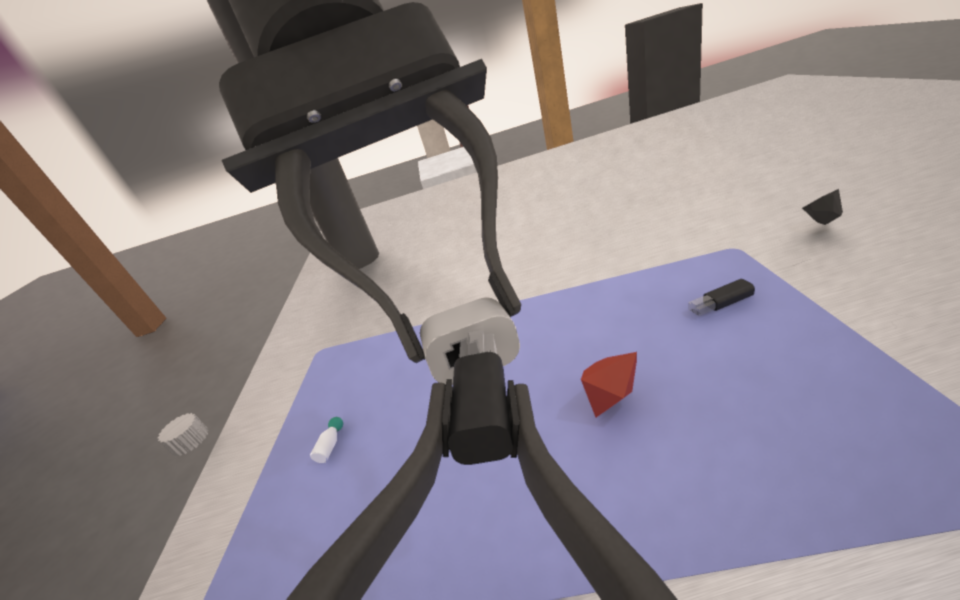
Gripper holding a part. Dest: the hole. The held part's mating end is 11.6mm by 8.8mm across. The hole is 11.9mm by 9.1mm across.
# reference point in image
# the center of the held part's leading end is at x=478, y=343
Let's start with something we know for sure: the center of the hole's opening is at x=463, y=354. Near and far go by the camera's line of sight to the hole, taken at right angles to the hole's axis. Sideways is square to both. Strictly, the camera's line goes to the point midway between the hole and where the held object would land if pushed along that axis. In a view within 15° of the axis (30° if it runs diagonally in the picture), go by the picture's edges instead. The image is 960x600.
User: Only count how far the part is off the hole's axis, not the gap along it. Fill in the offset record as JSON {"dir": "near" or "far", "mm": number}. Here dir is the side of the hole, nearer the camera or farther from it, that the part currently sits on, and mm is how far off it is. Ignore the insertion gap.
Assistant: {"dir": "near", "mm": 4}
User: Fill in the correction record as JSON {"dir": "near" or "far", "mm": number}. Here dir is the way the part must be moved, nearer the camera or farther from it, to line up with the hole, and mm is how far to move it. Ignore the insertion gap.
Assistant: {"dir": "far", "mm": 4}
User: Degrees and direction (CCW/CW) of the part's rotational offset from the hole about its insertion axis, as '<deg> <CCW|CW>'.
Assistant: 3.3 CW
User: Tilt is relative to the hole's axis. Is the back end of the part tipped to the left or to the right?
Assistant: left
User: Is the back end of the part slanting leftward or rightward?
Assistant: It slants leftward.
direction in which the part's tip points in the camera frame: [-0.01, -0.41, 0.91]
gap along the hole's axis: 3 mm
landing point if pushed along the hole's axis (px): x=476, y=338
